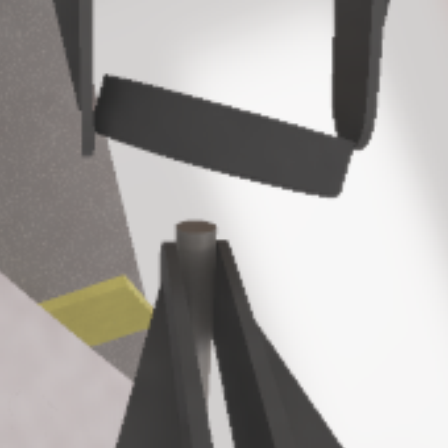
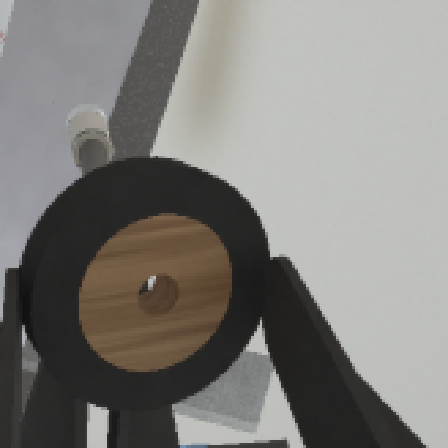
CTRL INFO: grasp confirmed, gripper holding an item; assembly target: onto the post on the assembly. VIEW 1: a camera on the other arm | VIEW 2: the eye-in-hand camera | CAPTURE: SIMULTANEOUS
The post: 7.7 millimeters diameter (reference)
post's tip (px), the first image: (195, 226)
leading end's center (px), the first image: (214, 163)
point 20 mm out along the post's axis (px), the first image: (198, 119)
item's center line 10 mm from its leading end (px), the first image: (229, 110)
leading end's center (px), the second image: (136, 277)
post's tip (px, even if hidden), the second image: (113, 259)
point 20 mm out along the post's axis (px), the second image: (122, 310)
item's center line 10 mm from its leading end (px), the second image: (157, 294)
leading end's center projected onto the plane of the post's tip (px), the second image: (130, 250)
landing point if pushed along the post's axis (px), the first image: (212, 222)

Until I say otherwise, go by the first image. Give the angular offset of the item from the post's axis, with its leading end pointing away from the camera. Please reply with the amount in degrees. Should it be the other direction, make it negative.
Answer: -11

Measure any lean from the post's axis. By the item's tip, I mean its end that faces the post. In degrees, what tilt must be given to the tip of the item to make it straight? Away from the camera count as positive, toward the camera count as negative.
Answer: +11°

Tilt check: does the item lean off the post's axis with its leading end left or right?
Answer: left

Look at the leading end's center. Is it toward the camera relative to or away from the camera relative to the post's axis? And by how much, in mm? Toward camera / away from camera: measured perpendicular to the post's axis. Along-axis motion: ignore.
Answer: away, 3 mm

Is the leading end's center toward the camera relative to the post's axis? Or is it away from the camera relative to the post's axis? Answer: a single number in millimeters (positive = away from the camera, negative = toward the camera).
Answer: 3

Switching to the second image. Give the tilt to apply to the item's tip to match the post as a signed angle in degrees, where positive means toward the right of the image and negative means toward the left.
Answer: +17°
